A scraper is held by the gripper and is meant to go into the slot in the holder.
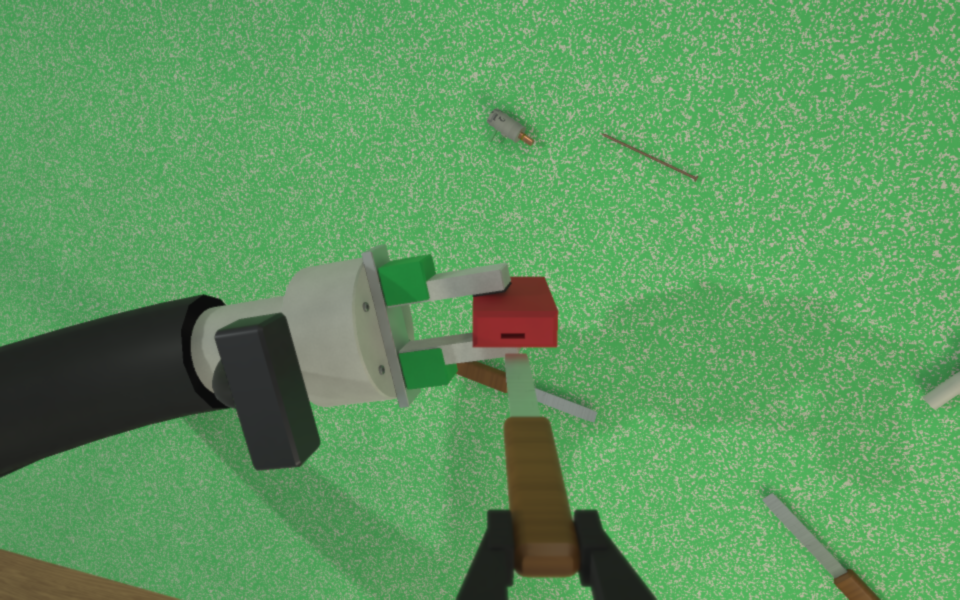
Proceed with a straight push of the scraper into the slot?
Yes. It's lined up and straight, so guide it straight in.
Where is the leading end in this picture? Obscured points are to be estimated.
x=515, y=354
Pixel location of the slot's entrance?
x=513, y=336
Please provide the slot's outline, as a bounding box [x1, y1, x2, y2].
[501, 333, 524, 338]
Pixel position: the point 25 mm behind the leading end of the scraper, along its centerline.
x=519, y=375
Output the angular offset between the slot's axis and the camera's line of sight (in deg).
18°
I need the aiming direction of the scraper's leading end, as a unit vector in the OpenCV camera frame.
[0.00, -0.26, 0.96]
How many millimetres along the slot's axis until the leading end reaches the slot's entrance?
25 mm
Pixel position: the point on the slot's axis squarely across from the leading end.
x=515, y=354
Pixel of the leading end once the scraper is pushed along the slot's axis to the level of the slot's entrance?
x=513, y=336
